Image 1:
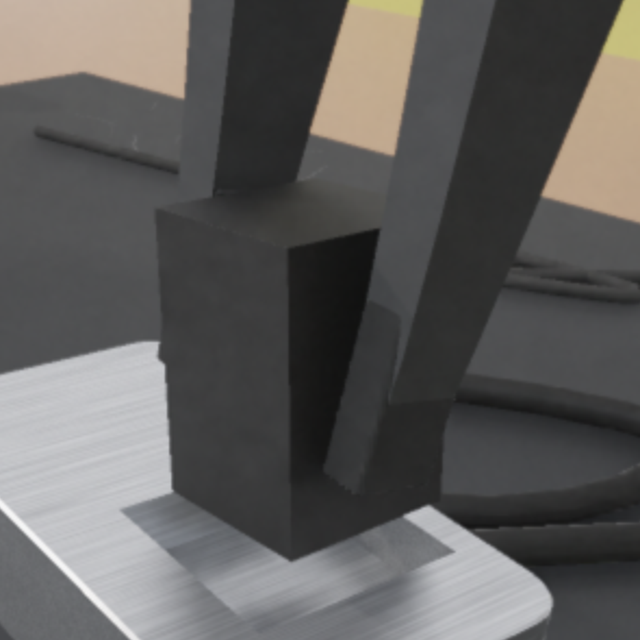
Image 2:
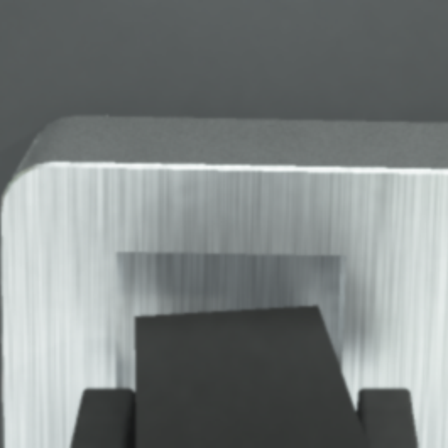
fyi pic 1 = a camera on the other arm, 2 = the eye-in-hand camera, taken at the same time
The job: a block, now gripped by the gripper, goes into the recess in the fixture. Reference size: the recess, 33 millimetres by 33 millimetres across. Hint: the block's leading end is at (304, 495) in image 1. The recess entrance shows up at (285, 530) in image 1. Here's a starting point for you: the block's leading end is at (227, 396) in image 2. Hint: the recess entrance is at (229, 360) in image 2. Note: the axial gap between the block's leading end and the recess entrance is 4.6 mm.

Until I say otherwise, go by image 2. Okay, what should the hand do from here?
Swing the block's tail end 6 deg left, pivoting on its leading end. Move the block 2.9 mm to the near side. Then push it straight in.
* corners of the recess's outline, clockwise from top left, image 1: (118, 509), (305, 449), (456, 552), (259, 634)
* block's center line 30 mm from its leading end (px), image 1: (303, 278)
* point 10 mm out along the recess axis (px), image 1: (290, 466)
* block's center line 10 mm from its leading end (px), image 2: (234, 434)
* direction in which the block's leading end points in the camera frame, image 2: [-0.13, -0.16, 0.98]
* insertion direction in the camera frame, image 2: [-0.02, -0.17, 0.99]
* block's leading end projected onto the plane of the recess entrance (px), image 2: (228, 379)
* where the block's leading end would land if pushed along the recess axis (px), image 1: (302, 524)
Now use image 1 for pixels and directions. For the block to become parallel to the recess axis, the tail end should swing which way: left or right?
right
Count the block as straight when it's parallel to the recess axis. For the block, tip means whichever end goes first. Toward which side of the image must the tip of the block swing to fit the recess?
Left
